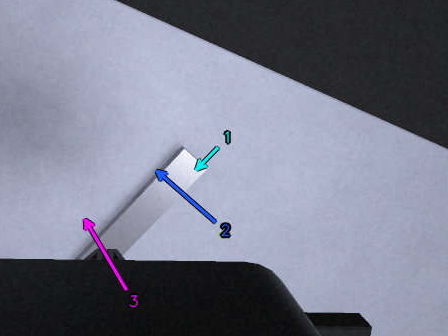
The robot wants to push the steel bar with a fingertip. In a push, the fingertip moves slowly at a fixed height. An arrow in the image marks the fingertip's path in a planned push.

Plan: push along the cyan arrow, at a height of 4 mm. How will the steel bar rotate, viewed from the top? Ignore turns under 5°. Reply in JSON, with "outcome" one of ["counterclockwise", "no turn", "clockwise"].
{"outcome": "no turn"}
